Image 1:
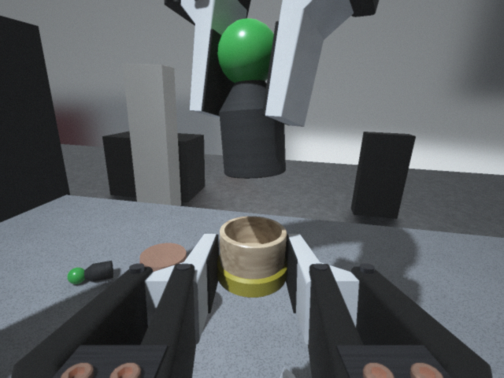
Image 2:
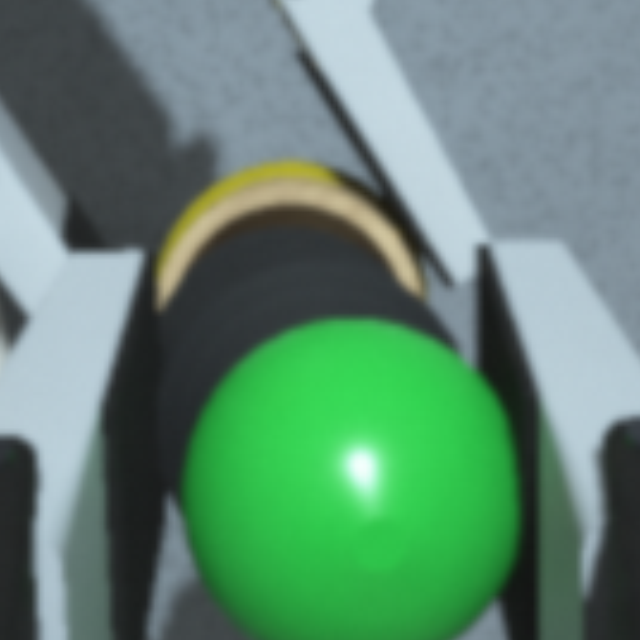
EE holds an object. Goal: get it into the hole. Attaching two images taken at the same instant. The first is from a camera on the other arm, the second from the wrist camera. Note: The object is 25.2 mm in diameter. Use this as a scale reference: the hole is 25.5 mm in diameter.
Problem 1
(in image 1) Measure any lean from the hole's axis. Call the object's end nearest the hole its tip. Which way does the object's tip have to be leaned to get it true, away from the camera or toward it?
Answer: Away
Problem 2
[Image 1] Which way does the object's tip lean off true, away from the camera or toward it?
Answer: Toward
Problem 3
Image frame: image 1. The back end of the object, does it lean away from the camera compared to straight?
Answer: Yes
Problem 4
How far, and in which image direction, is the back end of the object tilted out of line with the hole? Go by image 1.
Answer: 5.0° to the left
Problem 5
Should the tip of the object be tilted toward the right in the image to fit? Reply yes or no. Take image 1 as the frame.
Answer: no
